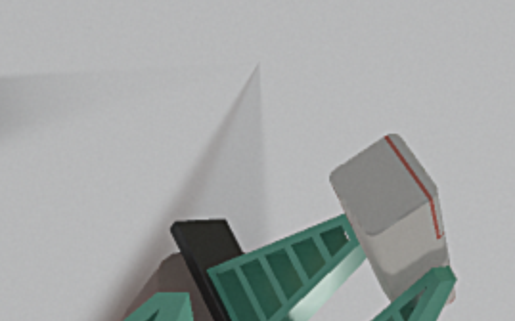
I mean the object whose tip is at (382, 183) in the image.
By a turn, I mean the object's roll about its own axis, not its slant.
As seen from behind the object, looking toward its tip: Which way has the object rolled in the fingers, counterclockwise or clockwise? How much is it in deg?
5° clockwise
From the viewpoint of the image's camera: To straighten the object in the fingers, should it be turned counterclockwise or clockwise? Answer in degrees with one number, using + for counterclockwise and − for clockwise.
-5
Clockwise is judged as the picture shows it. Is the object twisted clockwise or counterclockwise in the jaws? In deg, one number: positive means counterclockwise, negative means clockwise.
5
